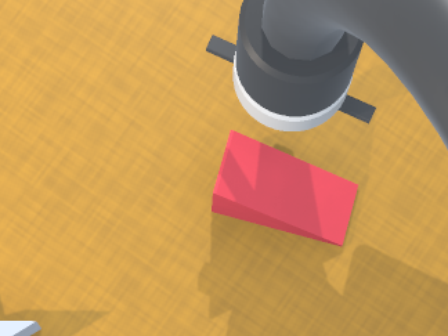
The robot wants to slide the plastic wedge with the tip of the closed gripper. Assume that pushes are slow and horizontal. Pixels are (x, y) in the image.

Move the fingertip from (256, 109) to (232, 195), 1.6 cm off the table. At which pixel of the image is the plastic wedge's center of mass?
(267, 187)

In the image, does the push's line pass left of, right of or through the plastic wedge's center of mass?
Left of it

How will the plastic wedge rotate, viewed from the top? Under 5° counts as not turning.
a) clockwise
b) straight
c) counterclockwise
c
